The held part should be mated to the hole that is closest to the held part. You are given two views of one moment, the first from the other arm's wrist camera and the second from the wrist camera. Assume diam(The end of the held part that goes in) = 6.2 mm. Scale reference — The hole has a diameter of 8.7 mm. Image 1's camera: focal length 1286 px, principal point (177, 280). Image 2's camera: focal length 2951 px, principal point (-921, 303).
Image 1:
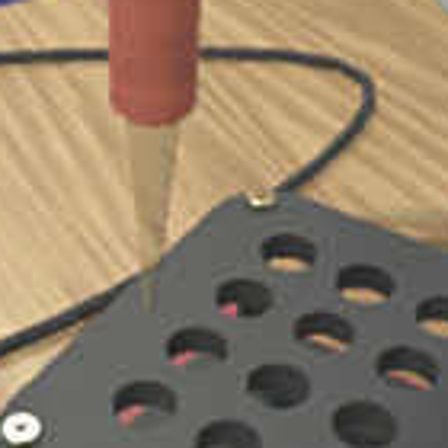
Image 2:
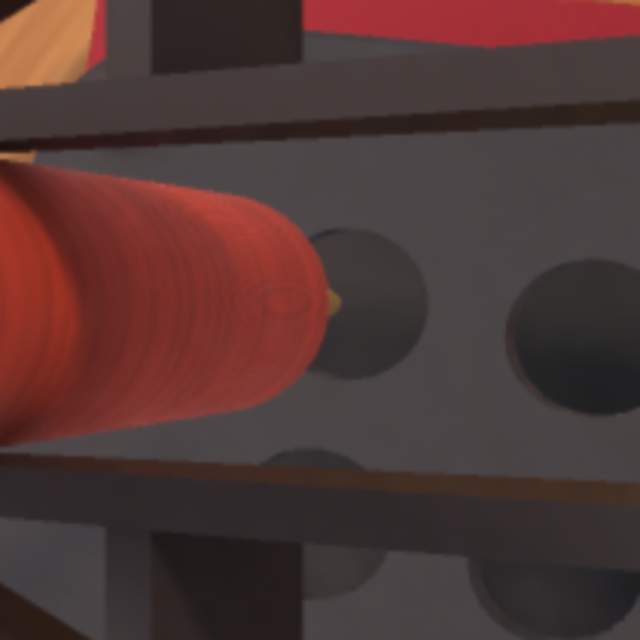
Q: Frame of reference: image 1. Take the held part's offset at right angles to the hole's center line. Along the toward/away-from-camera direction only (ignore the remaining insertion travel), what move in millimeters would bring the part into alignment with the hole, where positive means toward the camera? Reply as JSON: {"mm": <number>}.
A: {"mm": 1.4}

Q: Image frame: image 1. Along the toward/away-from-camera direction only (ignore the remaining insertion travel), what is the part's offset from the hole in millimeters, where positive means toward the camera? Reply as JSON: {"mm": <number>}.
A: {"mm": -1.4}
